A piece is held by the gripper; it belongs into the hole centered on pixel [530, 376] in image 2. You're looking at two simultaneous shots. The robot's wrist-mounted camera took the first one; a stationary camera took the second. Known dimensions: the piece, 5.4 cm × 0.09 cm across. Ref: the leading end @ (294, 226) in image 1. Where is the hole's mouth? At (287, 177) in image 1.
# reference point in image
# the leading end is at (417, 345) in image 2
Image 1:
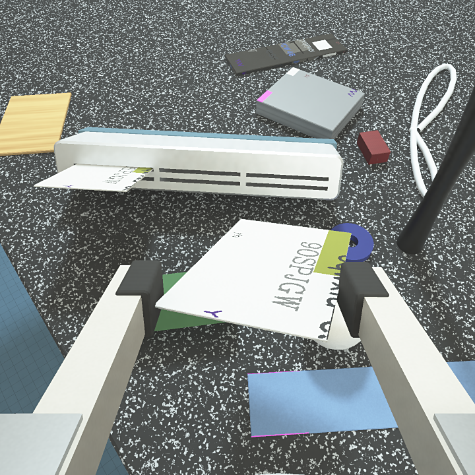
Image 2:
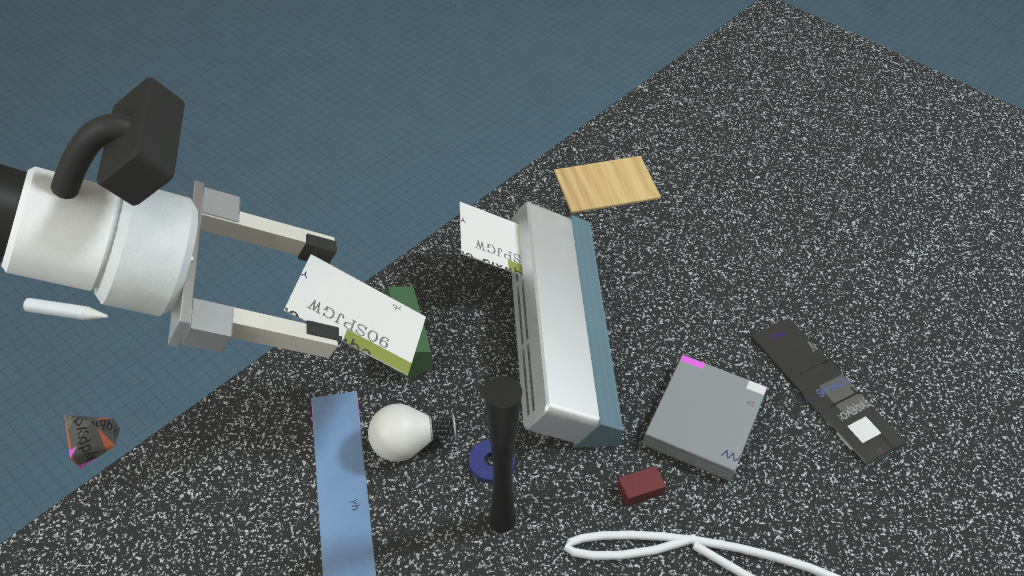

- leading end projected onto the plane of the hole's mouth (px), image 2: (529, 379)
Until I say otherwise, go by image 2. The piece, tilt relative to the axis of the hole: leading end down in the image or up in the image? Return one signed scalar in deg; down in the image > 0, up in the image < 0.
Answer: 11
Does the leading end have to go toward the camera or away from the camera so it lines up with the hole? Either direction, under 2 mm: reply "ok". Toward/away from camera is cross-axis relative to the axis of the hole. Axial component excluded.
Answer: ok
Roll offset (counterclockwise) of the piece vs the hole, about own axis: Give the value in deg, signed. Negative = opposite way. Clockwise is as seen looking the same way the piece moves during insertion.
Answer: 1
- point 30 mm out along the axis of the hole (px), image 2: (492, 364)
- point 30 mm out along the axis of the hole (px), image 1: (288, 189)
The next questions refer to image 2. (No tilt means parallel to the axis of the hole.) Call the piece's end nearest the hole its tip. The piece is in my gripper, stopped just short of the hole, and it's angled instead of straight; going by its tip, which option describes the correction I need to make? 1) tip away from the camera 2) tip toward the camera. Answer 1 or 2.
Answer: 1
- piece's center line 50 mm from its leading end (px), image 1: (267, 270)
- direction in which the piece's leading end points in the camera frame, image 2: [0.84, 0.48, 0.26]
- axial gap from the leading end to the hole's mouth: 86 mm
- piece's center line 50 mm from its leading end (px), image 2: (348, 308)
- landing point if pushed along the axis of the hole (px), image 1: (289, 180)
